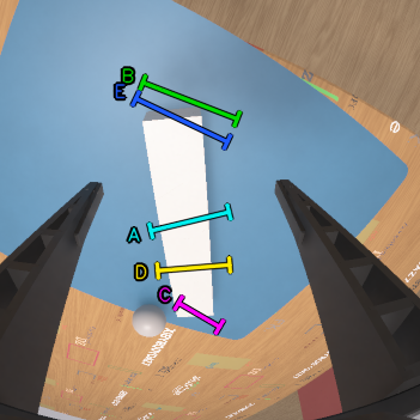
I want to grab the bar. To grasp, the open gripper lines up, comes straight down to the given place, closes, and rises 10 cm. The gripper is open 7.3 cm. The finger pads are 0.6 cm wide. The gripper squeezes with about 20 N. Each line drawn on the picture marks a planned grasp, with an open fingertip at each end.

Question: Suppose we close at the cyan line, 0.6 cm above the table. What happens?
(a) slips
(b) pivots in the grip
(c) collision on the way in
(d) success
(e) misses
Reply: d
